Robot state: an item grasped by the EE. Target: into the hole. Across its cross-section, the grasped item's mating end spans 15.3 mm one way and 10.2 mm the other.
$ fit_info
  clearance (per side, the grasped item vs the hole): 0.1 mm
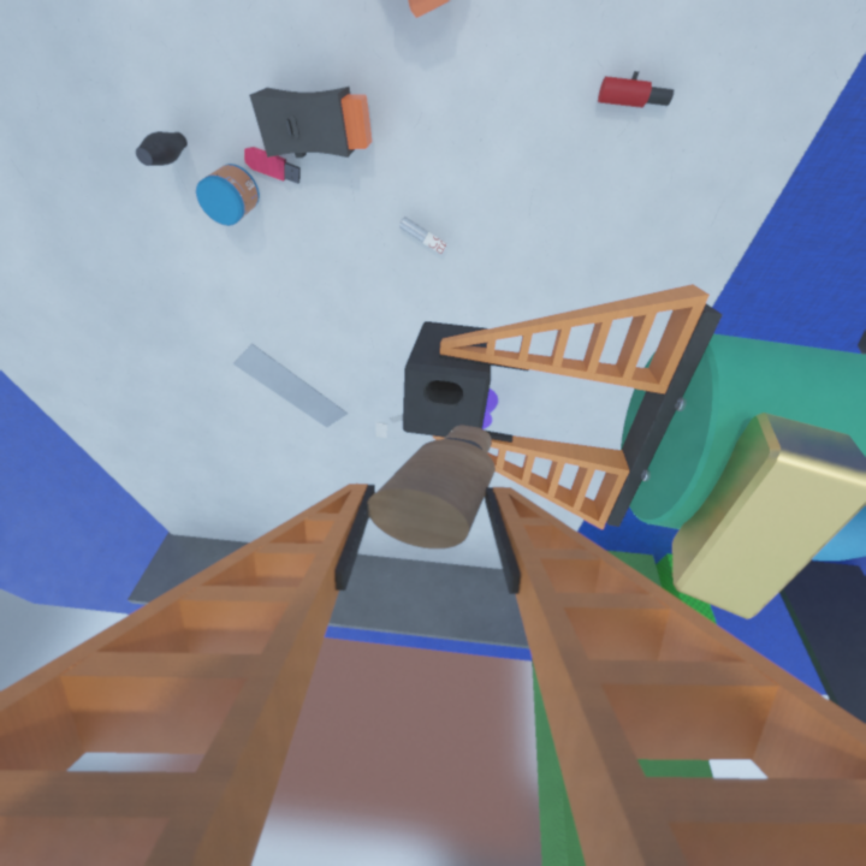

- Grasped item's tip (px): [470, 439]
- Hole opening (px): [443, 393]
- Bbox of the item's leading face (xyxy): [450, 425, 490, 453]
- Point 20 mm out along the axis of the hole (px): [439, 419]
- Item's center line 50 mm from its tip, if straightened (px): [464, 554]
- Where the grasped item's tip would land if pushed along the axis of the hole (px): [472, 403]
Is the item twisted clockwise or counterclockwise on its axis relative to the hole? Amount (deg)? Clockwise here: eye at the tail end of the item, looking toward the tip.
Counterclockwise, 4°
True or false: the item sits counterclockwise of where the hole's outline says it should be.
True.
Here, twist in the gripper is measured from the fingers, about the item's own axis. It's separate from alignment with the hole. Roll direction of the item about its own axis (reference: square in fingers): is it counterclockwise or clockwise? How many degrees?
Clockwise, 2°
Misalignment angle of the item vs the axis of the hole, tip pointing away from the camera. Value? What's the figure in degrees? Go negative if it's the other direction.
13
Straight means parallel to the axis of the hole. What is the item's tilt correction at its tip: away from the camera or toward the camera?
The tip needs 13° toward the camera.
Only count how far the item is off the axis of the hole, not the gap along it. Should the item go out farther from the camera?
No
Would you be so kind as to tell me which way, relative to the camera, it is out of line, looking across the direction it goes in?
Away from the camera
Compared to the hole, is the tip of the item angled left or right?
Right.
